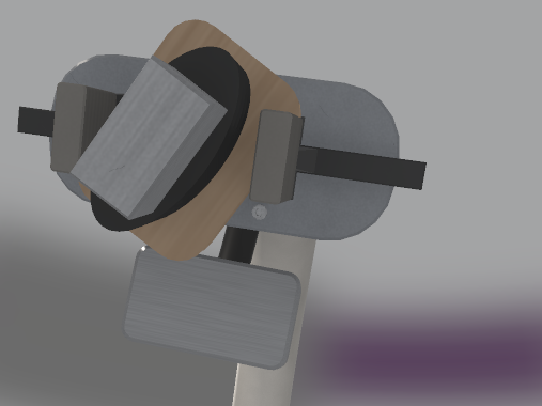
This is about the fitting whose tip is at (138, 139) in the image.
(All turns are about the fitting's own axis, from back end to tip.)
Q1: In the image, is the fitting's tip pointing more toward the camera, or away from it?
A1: toward
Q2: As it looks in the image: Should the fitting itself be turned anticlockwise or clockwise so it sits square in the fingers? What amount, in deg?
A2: anticlockwise, 30 degrees
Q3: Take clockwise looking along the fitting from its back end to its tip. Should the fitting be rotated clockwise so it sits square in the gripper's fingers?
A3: yes
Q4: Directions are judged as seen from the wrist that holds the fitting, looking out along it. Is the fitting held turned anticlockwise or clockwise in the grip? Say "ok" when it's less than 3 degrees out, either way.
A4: anticlockwise
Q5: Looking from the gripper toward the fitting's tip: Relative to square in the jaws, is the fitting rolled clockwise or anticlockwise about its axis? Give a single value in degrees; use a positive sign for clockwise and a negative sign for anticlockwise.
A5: -30
